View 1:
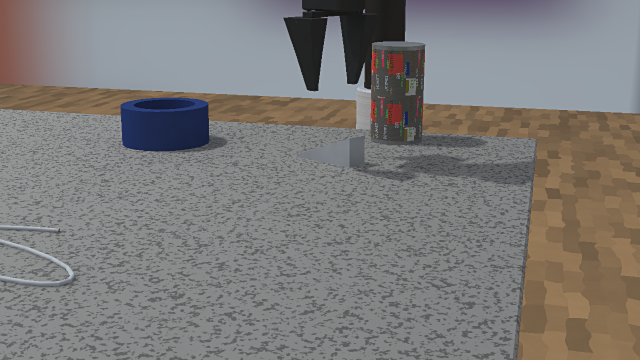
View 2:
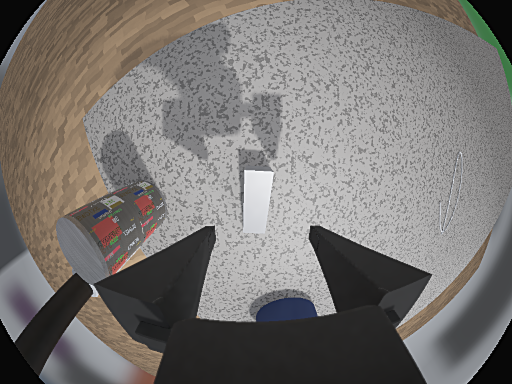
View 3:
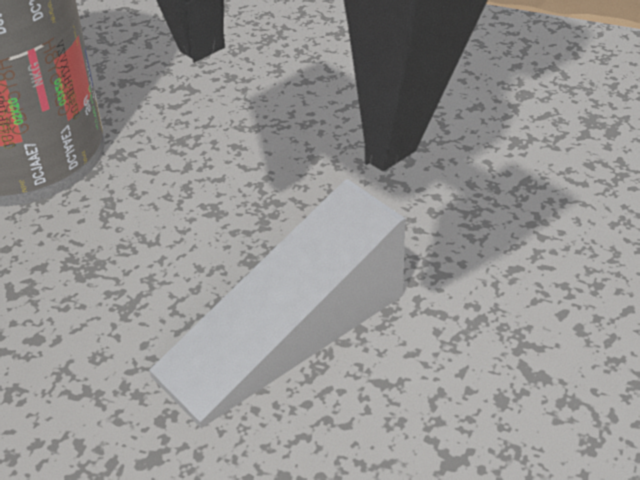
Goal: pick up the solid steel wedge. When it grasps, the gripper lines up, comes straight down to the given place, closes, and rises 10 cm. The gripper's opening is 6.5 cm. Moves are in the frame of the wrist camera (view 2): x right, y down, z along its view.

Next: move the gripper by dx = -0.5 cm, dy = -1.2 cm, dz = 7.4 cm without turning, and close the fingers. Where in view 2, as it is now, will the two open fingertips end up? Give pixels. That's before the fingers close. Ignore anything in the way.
[225, 206] and [285, 206]

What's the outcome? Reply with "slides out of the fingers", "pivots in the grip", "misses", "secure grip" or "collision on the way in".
secure grip
